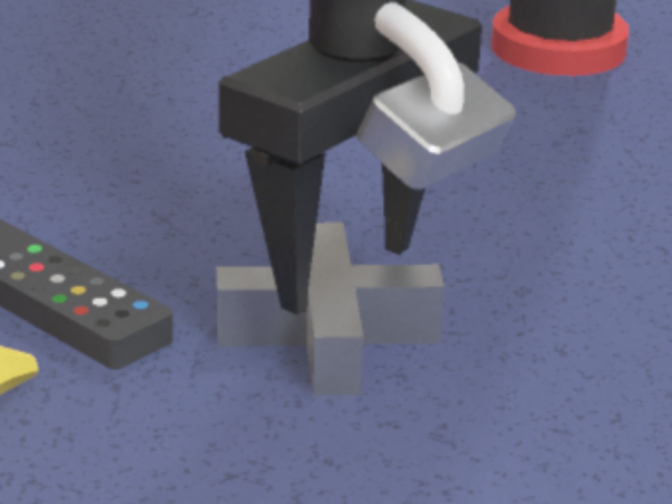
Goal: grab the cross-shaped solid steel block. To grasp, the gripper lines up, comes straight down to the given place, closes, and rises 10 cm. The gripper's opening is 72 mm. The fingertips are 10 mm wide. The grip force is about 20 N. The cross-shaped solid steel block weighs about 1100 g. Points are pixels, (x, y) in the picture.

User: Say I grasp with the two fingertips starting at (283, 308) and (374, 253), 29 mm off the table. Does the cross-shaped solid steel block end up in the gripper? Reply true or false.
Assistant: true
